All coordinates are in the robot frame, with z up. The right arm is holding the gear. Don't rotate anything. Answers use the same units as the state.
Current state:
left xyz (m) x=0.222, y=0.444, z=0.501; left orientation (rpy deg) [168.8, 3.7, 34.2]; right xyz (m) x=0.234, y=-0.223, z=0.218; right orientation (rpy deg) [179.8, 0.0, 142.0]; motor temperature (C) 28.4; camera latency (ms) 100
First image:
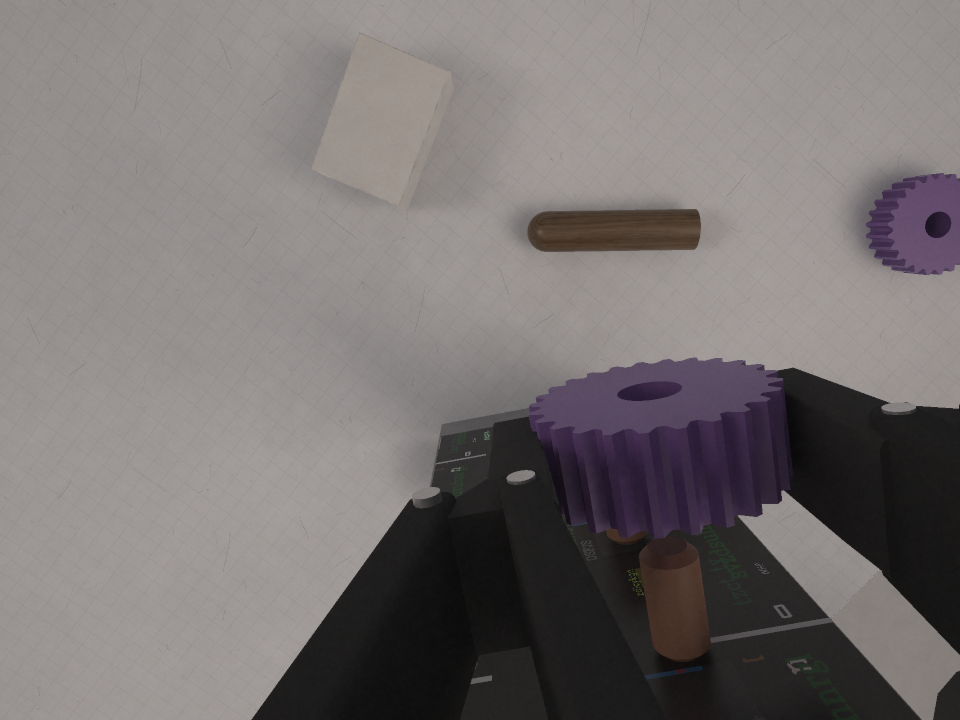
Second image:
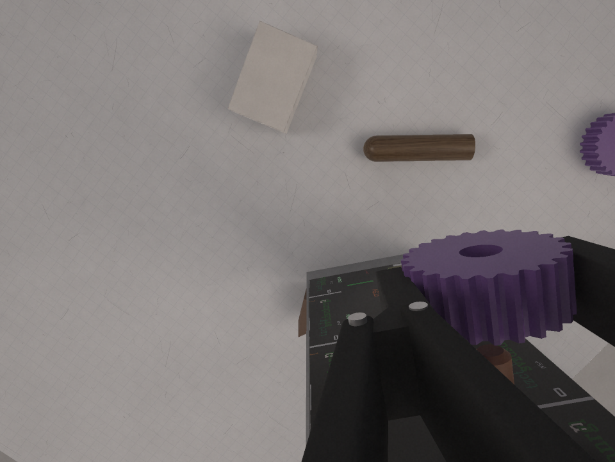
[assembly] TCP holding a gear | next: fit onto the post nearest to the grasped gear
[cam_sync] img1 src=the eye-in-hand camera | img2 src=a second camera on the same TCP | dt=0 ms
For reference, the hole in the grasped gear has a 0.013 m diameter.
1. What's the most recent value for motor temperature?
28.4 C
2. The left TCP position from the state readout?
x=0.222, y=0.444, z=0.501
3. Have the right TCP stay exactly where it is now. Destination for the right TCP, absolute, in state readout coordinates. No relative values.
x=0.234, y=-0.223, z=0.218
